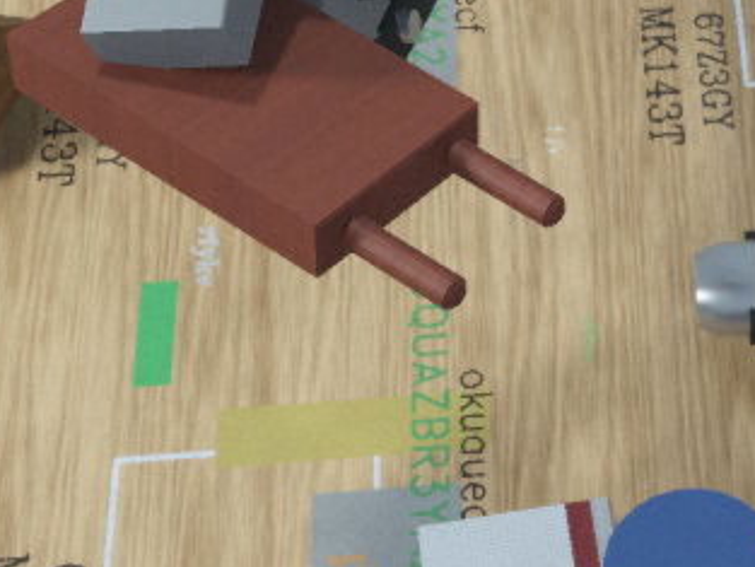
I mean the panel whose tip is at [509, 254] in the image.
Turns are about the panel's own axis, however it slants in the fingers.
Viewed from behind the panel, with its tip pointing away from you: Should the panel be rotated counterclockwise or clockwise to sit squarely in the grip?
Clockwise

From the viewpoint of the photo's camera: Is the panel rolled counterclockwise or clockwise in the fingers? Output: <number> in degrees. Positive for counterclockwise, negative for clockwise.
-24

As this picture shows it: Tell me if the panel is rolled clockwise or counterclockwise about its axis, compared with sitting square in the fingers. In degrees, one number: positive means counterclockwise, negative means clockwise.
-24

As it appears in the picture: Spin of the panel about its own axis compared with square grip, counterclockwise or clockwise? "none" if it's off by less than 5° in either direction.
Clockwise
